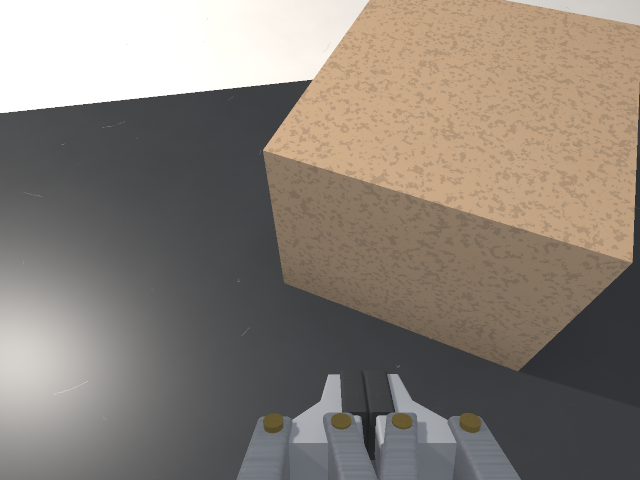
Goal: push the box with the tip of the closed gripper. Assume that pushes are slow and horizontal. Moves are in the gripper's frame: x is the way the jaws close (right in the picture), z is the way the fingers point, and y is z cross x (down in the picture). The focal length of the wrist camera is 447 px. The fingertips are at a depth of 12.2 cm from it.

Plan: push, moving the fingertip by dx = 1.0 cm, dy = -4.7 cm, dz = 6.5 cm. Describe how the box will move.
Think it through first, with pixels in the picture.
The push goes from [362, 393] to [378, 176].
In the picture, it goes mostly up.
The center of mass is at [448, 164]. Projected to the push's height, it's at [466, 108].
The push's line passes left of the center of mass.
Pushing up, left of the center of mass, turns it clockwise.
Answer: It slides, and turns clockwise by about 5° (seen from above).
